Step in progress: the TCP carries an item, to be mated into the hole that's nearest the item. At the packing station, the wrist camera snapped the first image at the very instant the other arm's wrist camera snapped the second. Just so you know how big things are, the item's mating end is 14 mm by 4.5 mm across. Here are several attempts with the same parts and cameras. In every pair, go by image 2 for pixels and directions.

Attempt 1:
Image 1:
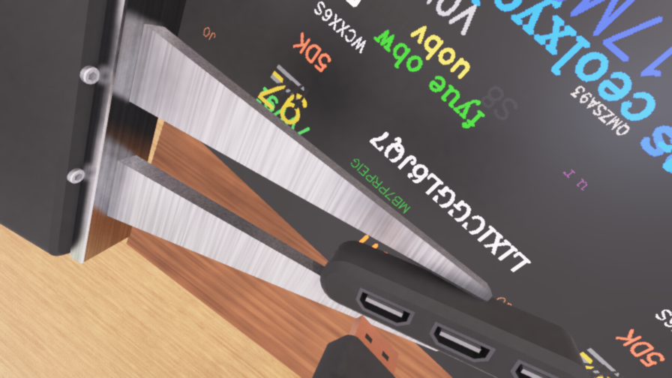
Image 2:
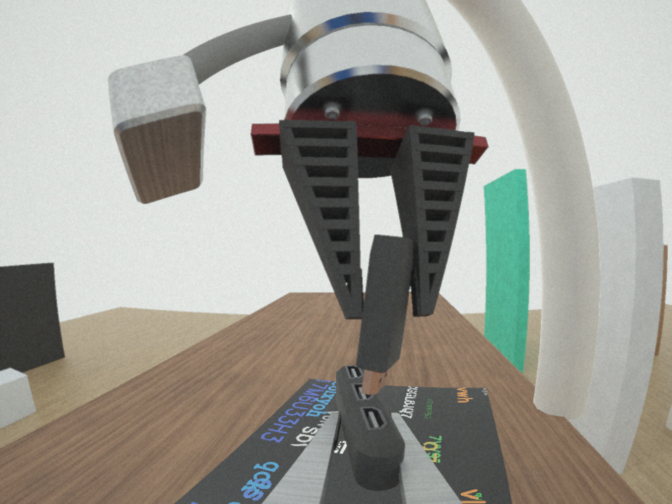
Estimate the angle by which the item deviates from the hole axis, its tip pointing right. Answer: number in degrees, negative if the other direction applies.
-6
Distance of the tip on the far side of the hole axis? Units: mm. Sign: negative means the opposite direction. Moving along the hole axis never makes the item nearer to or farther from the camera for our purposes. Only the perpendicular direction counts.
0.0
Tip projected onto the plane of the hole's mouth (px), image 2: (373, 417)
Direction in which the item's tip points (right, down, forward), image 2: [-0.11, 0.99, 0.01]

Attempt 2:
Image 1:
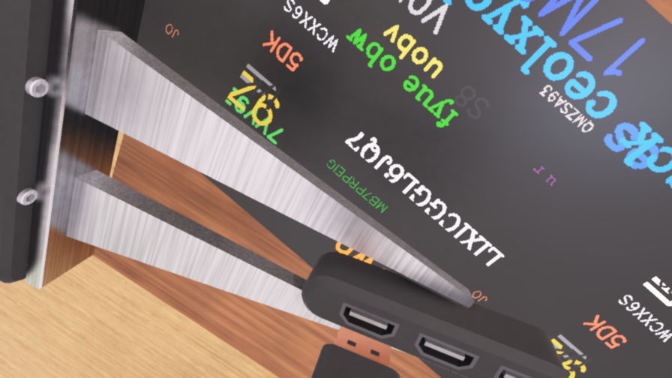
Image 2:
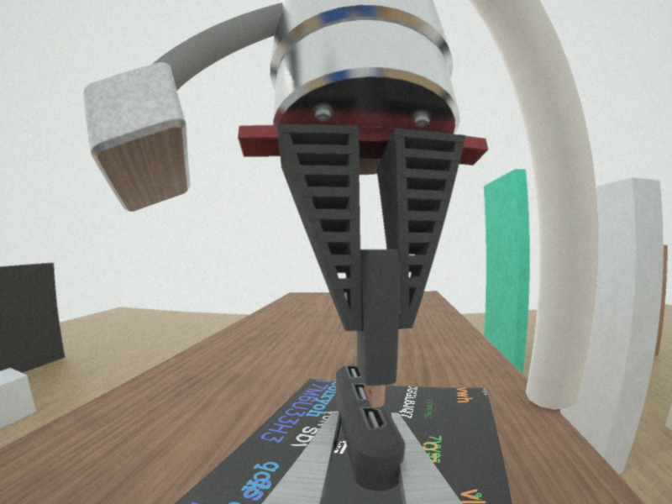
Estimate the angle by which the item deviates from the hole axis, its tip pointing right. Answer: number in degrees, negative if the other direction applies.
0
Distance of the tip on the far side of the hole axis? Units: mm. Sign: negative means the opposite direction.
0.0
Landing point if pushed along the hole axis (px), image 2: (373, 417)
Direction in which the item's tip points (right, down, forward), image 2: [0.00, 1.00, 0.03]

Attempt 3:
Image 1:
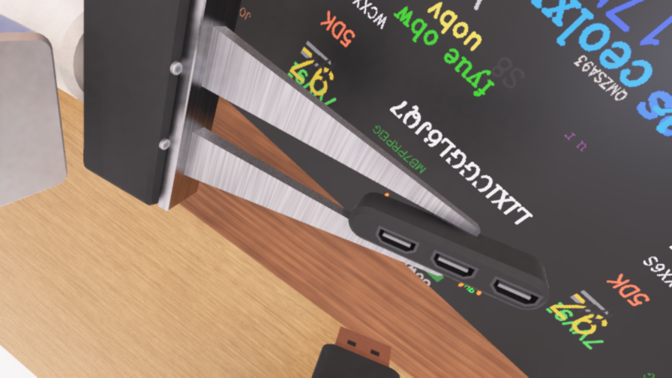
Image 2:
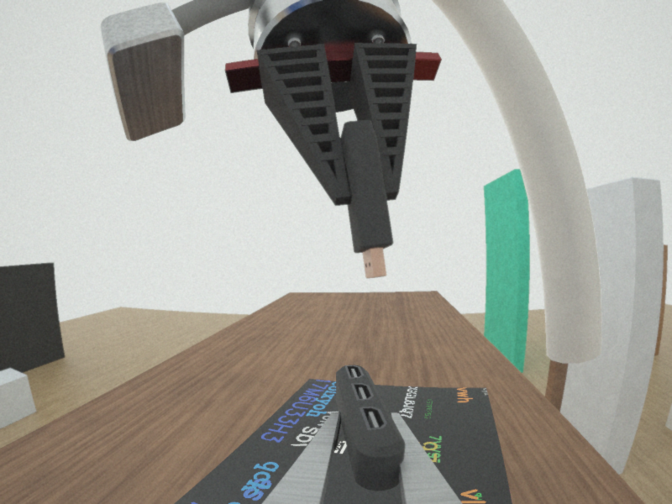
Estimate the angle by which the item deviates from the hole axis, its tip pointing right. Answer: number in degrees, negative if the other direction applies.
8
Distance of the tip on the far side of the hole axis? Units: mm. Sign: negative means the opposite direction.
2.5
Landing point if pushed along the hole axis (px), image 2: (372, 414)
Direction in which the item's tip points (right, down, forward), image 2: [0.13, 0.99, -0.08]

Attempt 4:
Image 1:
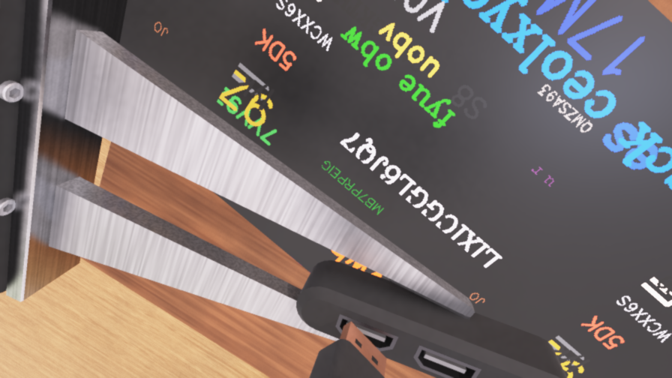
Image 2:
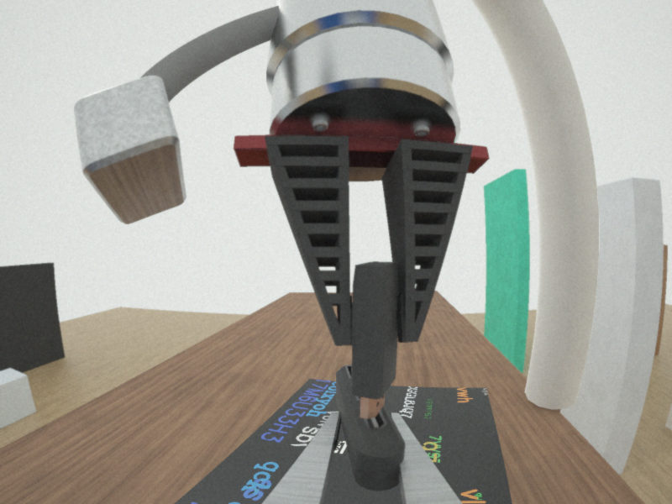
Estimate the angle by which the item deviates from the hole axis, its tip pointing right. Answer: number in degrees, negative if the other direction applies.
0
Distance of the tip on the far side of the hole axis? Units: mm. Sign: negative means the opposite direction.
-0.2
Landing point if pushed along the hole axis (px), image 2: (373, 417)
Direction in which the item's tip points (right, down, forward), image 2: [0.00, 1.00, 0.04]
